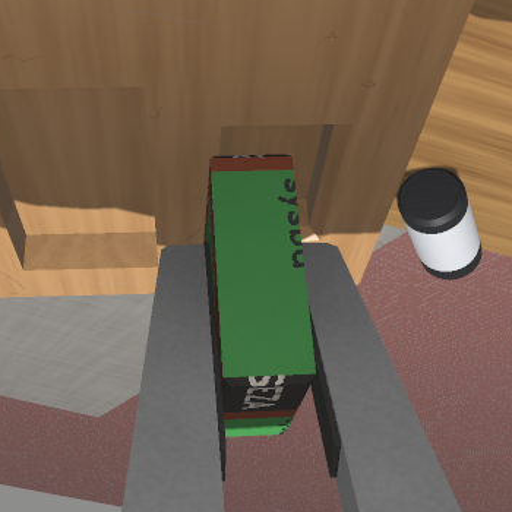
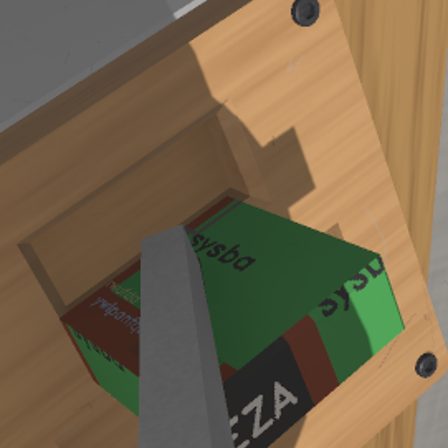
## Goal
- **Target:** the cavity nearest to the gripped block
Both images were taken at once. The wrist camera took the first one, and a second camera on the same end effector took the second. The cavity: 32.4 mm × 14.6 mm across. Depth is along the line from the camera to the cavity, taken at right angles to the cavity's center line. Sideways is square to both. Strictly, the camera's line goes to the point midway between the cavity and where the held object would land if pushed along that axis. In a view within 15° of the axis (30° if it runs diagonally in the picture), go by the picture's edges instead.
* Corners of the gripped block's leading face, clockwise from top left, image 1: (216, 155), (284, 154), (265, 238), (208, 239)
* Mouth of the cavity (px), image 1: (276, 190)
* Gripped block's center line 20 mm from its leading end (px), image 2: (245, 334)
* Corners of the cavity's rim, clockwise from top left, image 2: (35, 247), (224, 116), (258, 199), (82, 329)
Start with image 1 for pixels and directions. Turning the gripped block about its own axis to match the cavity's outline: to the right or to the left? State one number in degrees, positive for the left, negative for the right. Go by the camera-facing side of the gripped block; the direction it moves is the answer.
1
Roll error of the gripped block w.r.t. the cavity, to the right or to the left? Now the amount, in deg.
1° right
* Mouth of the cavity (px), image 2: (153, 221)
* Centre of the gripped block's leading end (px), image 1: (243, 200)
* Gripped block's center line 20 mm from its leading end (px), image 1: (252, 327)
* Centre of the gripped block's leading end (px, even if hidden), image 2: (158, 285)
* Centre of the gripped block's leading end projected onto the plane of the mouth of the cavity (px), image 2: (141, 274)
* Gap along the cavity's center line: 4.6 mm
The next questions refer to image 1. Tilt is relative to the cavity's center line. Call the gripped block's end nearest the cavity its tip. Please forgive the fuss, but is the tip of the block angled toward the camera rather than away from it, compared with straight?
Yes
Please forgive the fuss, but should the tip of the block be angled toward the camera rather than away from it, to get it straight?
No
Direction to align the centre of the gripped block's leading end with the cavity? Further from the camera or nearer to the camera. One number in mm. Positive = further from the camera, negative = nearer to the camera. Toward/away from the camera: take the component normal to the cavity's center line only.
5.6
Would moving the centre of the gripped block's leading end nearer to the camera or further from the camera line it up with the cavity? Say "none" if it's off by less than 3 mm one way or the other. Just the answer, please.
Further
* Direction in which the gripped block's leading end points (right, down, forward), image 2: [-0.53, -0.23, 0.82]
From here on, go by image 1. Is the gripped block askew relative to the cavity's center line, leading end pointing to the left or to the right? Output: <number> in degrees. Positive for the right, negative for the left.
-1
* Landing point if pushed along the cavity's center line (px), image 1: (241, 174)
